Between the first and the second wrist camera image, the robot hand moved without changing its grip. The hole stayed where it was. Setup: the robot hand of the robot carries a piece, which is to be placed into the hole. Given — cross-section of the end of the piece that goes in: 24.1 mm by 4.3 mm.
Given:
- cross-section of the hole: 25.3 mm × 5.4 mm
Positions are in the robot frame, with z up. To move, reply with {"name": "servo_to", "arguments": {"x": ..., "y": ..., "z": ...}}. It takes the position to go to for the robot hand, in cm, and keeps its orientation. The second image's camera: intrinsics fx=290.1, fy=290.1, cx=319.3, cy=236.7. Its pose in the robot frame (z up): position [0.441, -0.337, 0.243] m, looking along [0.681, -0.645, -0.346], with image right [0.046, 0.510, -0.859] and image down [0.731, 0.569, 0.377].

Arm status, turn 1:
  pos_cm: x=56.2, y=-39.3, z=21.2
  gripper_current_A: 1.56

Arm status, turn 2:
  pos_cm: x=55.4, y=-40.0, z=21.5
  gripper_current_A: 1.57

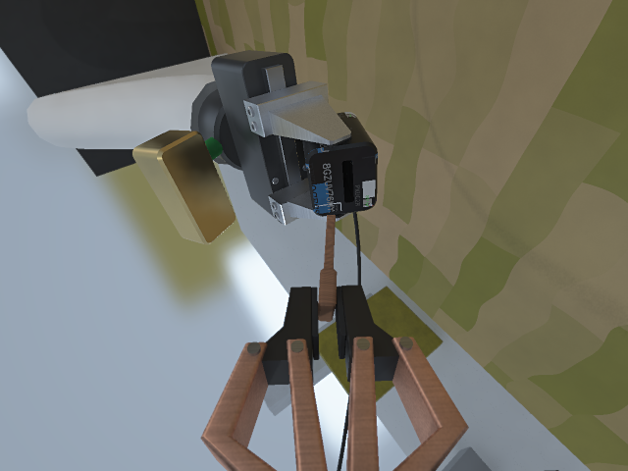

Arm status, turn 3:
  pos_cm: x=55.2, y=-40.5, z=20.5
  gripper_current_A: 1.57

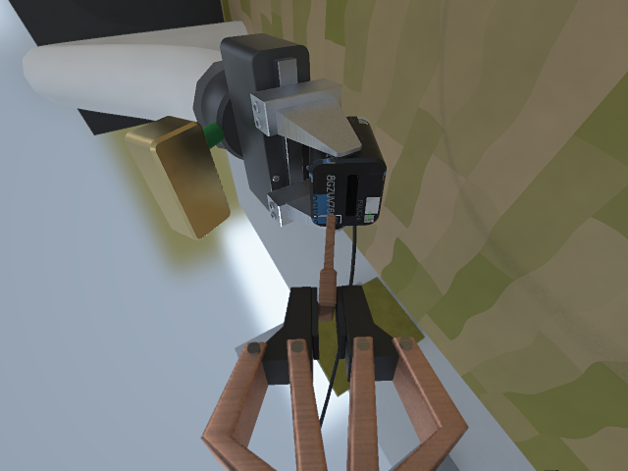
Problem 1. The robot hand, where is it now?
x=55.2, y=-40.5, z=20.5

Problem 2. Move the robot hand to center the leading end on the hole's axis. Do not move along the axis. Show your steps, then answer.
Now at x=55.2, y=-40.5, z=20.5
Move by x=-1.4, y=0.6, z=-1.0
x: 55.2 - 1.4 = 53.8
y: -40.5 + 0.6 = -39.9
z: 20.5 - 1.0 = 19.5
So: {"name": "servo_to", "arguments": {"x": 53.8, "y": -39.9, "z": 19.5}}
